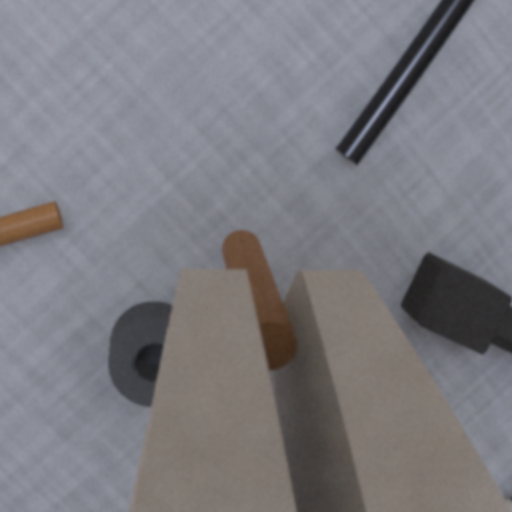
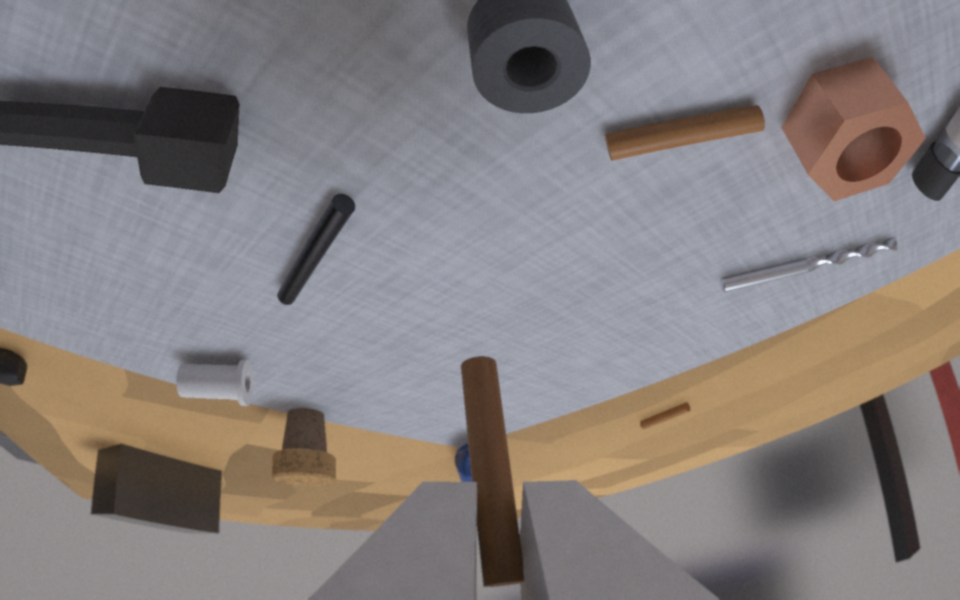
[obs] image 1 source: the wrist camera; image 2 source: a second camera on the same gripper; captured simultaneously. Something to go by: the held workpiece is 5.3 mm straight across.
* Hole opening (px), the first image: [155, 364]
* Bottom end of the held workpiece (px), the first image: [241, 248]
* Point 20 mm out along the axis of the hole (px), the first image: [158, 407]
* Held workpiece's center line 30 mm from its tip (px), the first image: [269, 341]
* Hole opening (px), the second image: [532, 69]
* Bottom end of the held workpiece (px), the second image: [478, 365]
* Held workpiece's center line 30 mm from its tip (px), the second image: [503, 574]
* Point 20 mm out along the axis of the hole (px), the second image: [557, 171]
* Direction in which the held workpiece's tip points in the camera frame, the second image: [-0.10, -0.81, 0.58]
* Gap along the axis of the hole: 31.3 mm
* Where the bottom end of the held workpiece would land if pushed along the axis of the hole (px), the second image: [465, 199]
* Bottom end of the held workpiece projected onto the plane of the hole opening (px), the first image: [217, 210]
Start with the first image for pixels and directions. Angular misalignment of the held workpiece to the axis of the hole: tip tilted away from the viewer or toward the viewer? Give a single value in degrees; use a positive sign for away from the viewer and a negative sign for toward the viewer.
-5
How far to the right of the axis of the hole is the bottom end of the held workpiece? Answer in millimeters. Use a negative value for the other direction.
16.9
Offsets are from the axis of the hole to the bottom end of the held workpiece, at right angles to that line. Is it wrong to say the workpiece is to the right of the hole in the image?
No
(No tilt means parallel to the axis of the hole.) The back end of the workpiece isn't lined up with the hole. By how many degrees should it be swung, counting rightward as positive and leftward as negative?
+3°
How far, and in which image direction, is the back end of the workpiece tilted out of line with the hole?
3° to the left
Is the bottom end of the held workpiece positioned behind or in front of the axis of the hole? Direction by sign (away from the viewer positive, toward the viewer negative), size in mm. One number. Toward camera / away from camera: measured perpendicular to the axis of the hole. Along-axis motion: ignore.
-23.9
